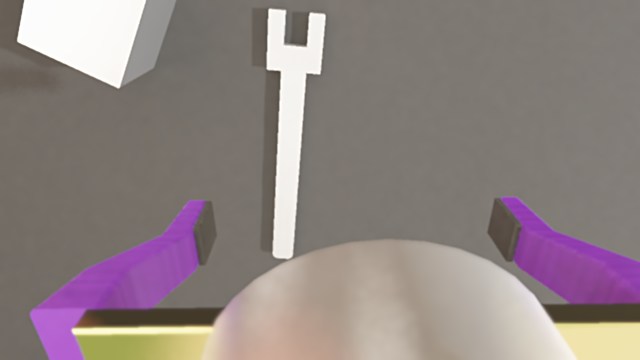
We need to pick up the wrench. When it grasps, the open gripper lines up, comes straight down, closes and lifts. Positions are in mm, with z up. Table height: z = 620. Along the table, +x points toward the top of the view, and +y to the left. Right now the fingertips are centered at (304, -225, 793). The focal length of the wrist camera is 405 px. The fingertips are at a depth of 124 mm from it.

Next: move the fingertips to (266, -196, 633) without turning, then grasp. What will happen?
The fingers miss it, and close on air.

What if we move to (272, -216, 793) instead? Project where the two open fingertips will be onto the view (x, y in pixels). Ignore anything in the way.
(198, 297) and (444, 294)

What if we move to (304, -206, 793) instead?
(152, 218) and (428, 215)
